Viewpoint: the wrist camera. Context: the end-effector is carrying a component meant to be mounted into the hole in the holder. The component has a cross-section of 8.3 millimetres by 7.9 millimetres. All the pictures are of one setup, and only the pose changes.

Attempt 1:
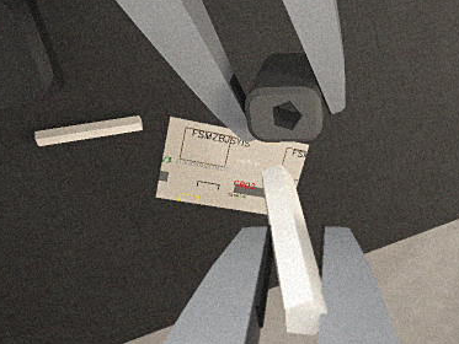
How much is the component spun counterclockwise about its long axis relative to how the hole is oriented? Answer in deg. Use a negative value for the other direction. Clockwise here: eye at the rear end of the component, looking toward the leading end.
-2
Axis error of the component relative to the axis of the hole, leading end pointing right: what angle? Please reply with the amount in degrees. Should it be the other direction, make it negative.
-11
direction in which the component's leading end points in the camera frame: [-0.19, -0.51, 0.84]
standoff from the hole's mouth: 44.2 mm

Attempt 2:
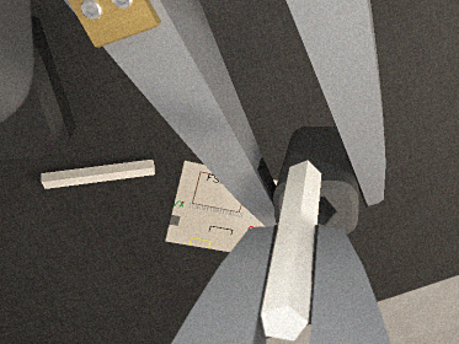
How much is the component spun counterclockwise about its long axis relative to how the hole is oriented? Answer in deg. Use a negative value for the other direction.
5
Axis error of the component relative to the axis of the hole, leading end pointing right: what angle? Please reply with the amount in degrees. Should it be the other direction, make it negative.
-2
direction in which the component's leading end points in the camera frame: [0.02, -0.54, 0.84]
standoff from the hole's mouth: 12.0 mm

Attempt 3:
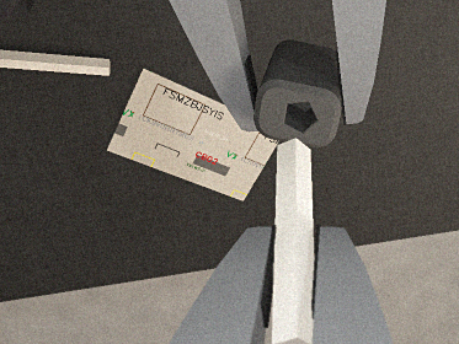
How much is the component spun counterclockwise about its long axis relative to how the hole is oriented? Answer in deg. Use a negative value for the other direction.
18
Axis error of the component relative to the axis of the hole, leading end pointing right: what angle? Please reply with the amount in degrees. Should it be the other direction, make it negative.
-7
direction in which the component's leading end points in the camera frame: [-0.05, -0.74, 0.67]
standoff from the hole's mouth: 26.7 mm

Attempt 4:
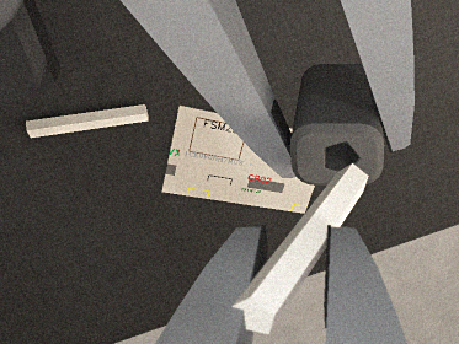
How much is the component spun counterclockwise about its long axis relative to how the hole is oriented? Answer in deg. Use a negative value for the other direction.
20
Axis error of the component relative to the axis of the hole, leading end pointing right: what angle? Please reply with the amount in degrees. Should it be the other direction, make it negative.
18
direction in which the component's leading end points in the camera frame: [0.33, -0.50, 0.80]
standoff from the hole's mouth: 7.4 mm
